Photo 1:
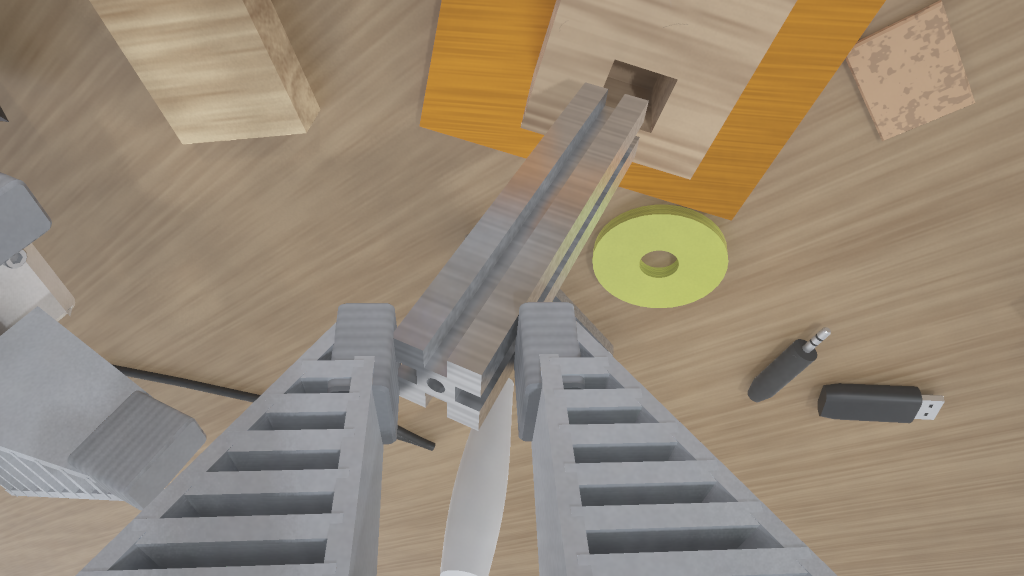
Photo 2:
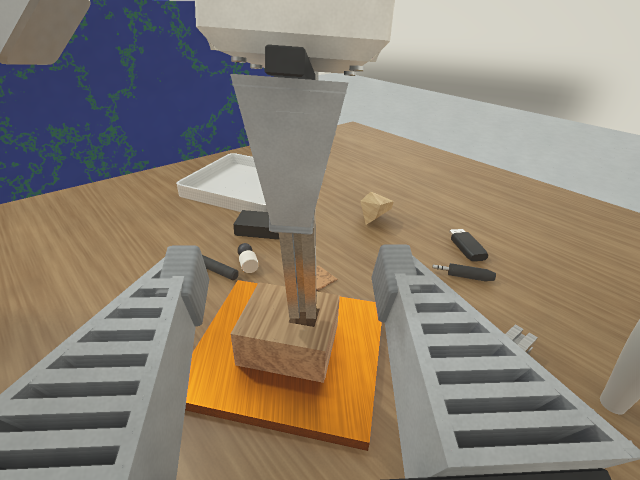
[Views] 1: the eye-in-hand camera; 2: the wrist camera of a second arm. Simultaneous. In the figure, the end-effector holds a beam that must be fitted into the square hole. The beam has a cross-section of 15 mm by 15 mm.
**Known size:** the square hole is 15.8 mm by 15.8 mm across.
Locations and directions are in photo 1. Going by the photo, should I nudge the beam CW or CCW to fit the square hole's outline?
Nudge it 11° CW.
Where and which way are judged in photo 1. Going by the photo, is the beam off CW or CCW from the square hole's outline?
It's off 11° CCW.
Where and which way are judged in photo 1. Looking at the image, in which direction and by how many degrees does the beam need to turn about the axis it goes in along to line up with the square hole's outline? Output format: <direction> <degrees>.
clockwise 11
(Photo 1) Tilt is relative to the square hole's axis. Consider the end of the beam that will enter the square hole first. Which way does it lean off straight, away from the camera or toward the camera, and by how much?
Away from the camera, 3°
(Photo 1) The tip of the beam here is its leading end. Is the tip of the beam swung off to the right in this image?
Yes.
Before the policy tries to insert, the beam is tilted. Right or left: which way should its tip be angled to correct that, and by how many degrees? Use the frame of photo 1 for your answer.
Left, 16 degrees
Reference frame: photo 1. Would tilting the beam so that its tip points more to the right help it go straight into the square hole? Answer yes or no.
no
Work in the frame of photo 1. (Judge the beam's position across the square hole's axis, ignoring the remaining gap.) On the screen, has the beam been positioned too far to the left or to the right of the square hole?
It has been positioned too far to the left.
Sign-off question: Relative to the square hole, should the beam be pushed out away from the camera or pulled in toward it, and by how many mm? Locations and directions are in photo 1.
Out away from the camera, 1.1 mm
